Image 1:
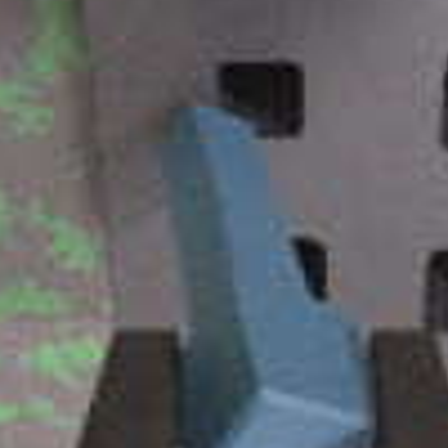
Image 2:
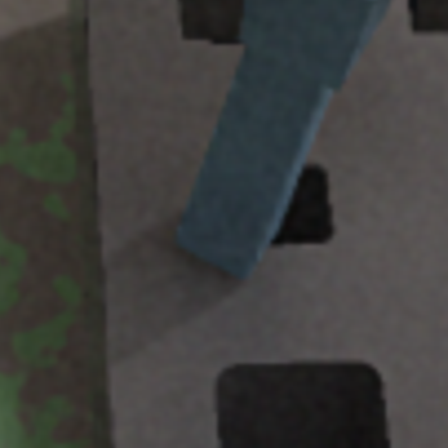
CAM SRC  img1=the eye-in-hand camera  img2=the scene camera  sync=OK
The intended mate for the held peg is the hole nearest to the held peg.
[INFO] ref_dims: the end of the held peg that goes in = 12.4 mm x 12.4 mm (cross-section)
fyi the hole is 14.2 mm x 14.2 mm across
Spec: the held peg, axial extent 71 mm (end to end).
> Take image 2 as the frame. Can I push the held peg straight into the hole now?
No. Swing the held peg's back end 10° left, pivoting on its leading end. Roll it 29° counterclockwise, as seen from its back end. Move the held peg 7.8 mm right and 7.6 mm away from the camera. Then guide it straight in.

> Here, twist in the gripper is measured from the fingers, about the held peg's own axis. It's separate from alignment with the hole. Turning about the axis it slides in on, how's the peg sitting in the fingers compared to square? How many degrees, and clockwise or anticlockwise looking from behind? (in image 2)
29 degrees clockwise
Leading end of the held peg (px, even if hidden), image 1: [206, 140]
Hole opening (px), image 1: [259, 102]
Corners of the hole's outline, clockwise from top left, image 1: [214, 63], [303, 63], [301, 139], [216, 139]
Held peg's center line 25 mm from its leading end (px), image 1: [228, 228]
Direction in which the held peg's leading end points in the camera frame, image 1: [-0.18, -0.54, 0.82]
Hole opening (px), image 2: [281, 204]
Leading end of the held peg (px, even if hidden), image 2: [225, 235]
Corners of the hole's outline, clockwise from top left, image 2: [229, 166], [325, 163], [333, 242], [236, 245]
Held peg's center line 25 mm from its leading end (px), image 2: [264, 132]
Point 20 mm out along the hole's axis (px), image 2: [288, 121]
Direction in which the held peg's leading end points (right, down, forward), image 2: [-0.21, 0.69, 0.69]
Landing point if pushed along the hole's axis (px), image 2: [224, 241]
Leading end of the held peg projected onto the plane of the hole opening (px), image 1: [206, 135]

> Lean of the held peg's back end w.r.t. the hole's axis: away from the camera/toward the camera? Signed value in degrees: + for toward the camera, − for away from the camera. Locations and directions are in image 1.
+1

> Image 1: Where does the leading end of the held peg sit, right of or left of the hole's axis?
Left

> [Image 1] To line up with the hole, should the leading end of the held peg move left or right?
Right
